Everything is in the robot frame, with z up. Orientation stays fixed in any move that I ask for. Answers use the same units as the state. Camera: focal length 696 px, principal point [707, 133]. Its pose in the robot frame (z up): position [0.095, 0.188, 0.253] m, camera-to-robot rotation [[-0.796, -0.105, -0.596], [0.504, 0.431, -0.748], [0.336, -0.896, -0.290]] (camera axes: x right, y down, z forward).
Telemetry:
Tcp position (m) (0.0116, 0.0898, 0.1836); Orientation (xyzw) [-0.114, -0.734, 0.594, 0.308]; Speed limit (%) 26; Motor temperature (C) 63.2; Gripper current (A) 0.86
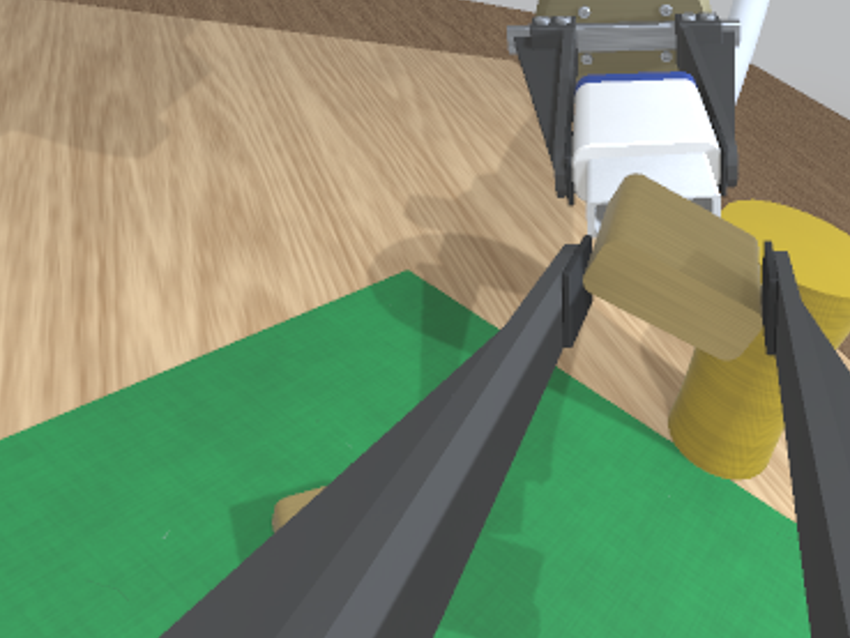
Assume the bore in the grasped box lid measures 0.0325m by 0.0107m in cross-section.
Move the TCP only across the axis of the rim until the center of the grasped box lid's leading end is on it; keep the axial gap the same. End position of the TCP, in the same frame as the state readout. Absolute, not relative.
(0.0174, 0.0874, 0.1826)
